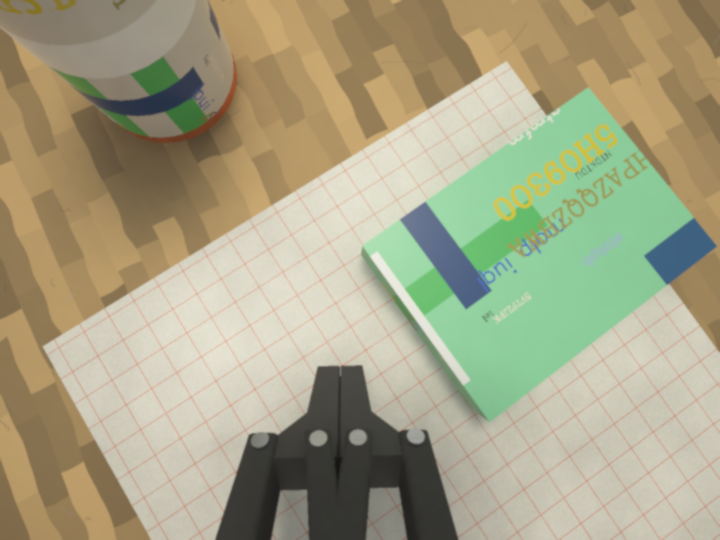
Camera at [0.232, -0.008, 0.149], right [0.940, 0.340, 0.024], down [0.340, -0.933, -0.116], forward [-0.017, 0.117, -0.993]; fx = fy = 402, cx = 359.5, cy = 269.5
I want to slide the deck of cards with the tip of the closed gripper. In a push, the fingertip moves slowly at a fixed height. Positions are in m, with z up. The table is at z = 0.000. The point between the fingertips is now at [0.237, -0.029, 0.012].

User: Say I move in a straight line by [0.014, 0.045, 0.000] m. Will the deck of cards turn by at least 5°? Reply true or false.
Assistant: true
